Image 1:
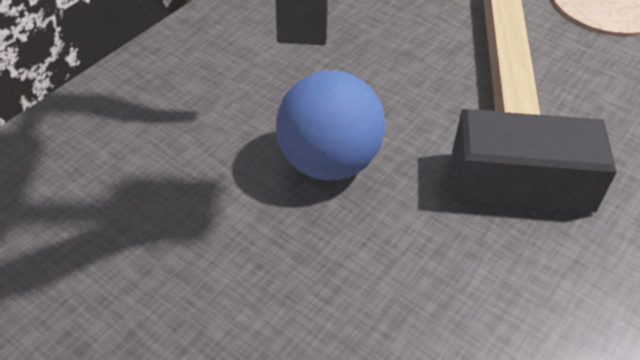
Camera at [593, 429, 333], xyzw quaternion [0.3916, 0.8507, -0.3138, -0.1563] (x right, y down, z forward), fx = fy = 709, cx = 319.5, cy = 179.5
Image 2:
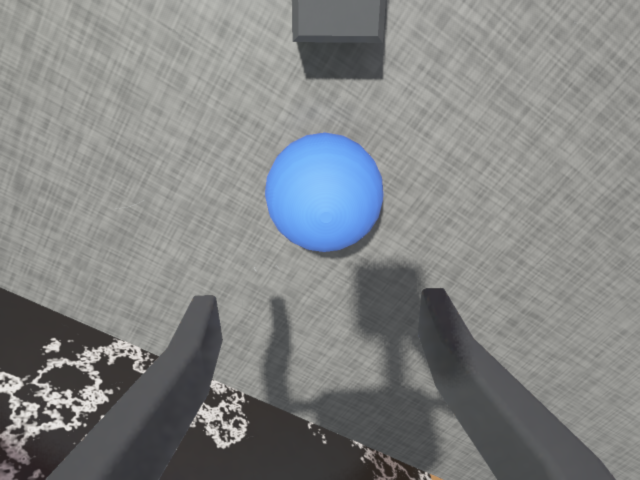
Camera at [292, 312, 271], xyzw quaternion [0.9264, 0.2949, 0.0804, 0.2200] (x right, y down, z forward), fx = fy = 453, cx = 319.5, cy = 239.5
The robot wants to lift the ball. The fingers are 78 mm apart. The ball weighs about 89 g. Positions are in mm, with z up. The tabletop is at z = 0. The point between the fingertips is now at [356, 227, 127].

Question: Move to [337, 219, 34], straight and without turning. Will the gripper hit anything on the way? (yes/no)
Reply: yes

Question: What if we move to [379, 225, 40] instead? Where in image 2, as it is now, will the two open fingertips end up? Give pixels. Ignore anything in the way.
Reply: [279, 247] and [414, 243]

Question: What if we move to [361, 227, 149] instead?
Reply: [219, 363] and [442, 356]
